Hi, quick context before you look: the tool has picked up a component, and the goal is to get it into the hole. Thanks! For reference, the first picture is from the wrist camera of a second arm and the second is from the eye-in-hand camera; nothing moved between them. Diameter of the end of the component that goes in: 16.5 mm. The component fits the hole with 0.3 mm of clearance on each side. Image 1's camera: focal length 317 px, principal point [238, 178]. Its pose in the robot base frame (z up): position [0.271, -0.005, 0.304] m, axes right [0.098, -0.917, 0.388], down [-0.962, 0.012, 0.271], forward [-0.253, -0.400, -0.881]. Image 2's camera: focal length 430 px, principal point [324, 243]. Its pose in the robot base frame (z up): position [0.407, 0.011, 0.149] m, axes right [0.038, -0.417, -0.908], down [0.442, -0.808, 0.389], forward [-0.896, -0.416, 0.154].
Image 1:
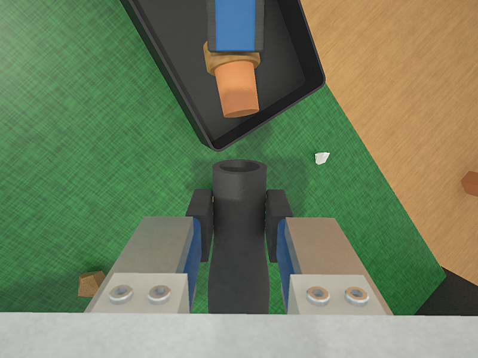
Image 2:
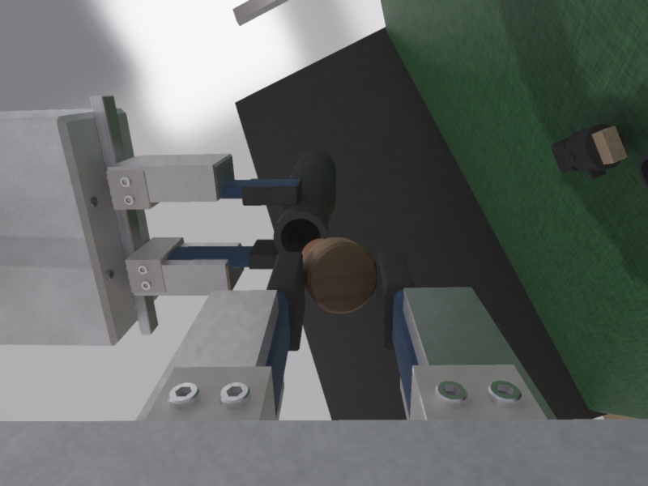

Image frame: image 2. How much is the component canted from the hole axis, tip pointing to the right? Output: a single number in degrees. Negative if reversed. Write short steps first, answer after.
Tip at [320, 258]
30 mm back along its center line: [343, 278]
If it were straight, that would be at [317, 296]
The difference has a component of 23.1 px to the right
At about 3.19 px/mm, that's 23.1 / 3.19 = 7.2 mm
Its back end leans asin(7.2 / 30) = 14° that way, so its tip points to the left
So: -14
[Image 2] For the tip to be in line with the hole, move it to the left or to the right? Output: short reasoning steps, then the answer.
Tip at [320, 258], hole at [300, 238]
Gap along the axis ≈ 20.9 mm
Pushed straight in, it lands at [322, 239]
Its miss has a component of 21.4 px to the right
Scale that way ≈ 2.36 px/mm
Offset = 21.4 / 2.36 = 9.1 mm
So: left
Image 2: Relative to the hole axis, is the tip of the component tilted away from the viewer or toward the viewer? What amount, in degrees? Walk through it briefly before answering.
Tip at [320, 258]
30 mm back along its center line: [343, 278]
If it were straight, that would be at [317, 296]
The difference has a component of 18.9 px toward the viewer
At about 2.86 px/mm, that's 18.9 / 2.86 = 6.6 mm
Its back end leans asin(6.6 / 30) = 13° that way, so its tip points away from the viewer
So: 13° away
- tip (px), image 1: [241, 113]
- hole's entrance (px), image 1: [239, 166]
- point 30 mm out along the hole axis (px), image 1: [240, 92]
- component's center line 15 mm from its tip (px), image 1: [235, 78]
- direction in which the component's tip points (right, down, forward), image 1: [0.17, 0.99, 0.03]
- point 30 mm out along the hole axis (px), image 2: [294, 267]
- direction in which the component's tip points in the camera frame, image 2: [-0.25, -0.18, 0.95]
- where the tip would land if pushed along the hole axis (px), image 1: [241, 160]
